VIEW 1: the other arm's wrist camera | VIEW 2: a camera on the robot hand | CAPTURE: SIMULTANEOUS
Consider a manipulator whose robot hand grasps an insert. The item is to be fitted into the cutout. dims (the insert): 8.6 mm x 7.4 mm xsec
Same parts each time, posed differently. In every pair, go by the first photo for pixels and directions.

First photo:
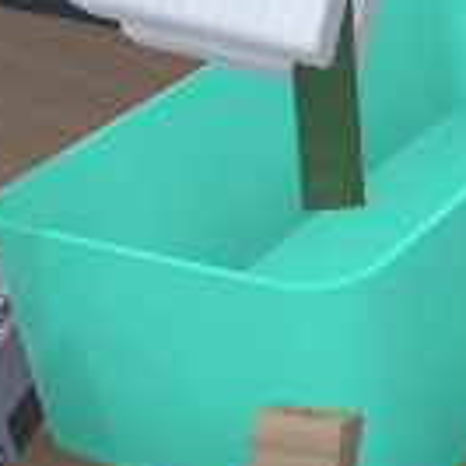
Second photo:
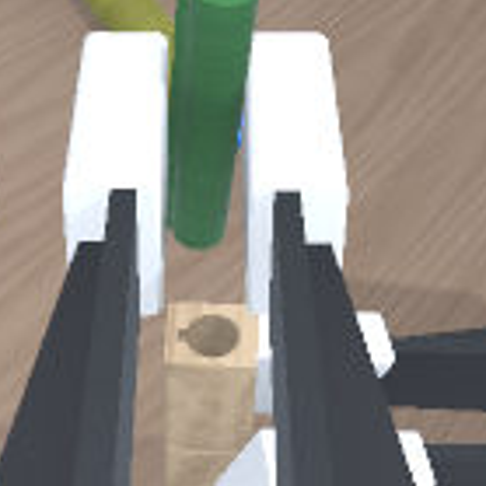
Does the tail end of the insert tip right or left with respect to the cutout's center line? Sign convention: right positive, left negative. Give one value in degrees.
-10
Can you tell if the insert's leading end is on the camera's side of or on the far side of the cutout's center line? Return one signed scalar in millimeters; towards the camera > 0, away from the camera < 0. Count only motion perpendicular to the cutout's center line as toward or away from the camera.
-2

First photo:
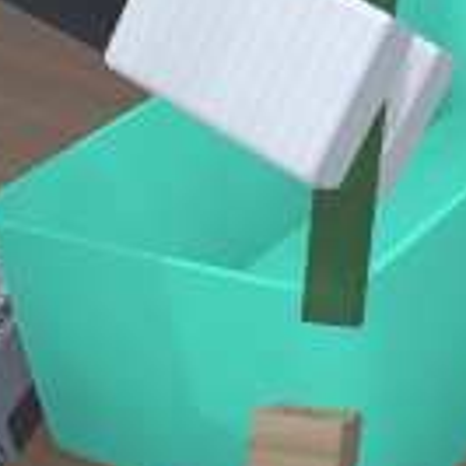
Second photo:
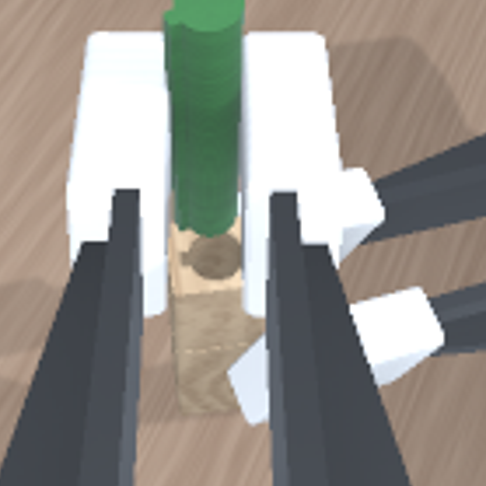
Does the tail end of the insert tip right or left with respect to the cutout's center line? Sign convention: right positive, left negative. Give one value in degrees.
0
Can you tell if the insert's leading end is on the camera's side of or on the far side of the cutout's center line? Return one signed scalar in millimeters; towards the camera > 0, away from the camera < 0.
0

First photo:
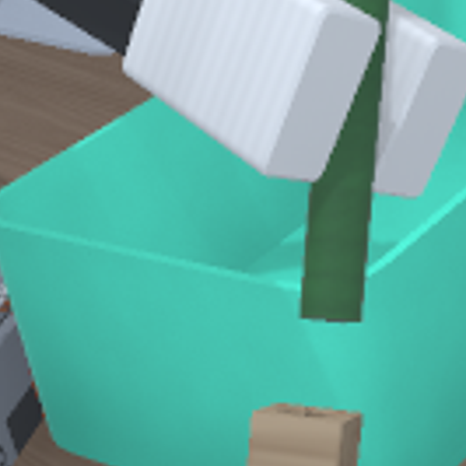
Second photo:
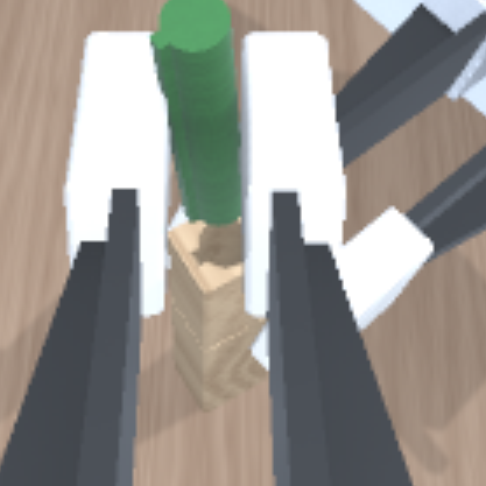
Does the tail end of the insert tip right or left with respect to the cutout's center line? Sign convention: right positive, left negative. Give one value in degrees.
-1
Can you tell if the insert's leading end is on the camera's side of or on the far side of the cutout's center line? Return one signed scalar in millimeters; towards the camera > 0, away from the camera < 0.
0

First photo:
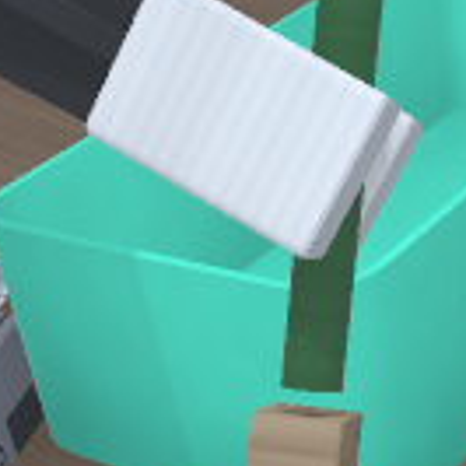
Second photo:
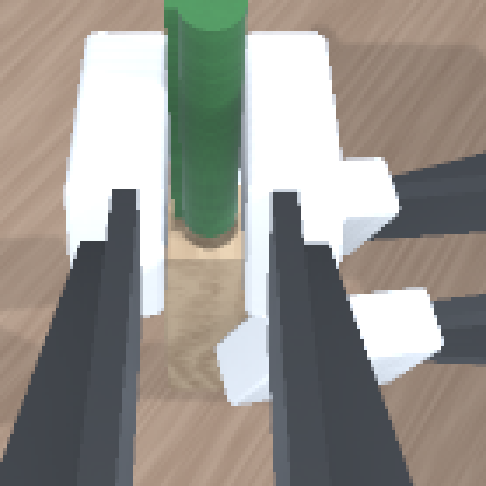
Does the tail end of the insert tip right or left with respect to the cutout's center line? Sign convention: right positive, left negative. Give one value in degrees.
0
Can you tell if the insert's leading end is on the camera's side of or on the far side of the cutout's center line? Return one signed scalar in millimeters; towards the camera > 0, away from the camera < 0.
0
